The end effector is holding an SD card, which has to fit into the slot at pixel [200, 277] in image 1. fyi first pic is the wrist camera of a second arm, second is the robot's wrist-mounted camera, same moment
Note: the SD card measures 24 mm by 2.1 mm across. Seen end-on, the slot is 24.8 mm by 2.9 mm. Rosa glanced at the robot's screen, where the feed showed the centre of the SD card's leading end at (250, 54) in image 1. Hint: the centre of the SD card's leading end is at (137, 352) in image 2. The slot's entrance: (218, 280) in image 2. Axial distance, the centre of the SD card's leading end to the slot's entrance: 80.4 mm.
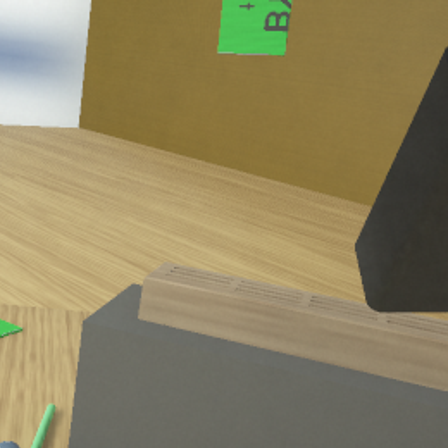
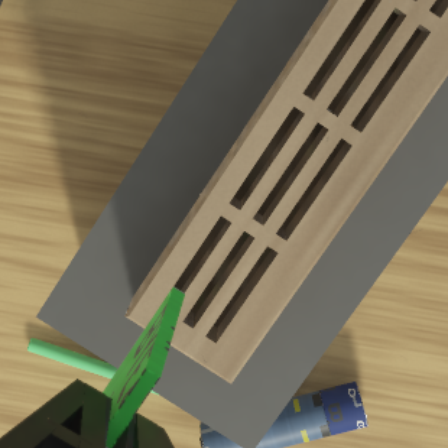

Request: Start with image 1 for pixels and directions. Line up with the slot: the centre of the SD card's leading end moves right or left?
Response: left
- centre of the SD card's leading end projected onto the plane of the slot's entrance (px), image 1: (209, 270)
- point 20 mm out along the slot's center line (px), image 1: (209, 226)
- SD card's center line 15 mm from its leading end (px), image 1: (256, 7)

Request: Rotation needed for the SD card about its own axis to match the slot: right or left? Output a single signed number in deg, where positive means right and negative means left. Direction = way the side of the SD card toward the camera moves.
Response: 0

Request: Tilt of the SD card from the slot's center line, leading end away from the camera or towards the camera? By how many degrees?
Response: 0°
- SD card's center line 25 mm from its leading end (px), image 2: (110, 423)
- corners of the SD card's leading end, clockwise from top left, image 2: (173, 285), (185, 293), (102, 416), (90, 409)

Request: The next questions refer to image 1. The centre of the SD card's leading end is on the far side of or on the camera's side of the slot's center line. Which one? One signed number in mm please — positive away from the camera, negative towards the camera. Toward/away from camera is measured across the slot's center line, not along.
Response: 12
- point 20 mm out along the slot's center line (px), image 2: (216, 303)

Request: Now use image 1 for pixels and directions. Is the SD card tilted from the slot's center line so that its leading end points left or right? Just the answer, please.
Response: right

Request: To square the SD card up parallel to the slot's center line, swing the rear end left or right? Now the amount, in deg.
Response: right, 5°
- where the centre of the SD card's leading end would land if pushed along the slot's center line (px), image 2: (172, 245)

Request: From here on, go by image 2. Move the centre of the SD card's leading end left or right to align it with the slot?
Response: right

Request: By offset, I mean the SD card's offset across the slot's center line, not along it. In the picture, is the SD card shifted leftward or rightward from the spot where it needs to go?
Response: It's shifted leftward.
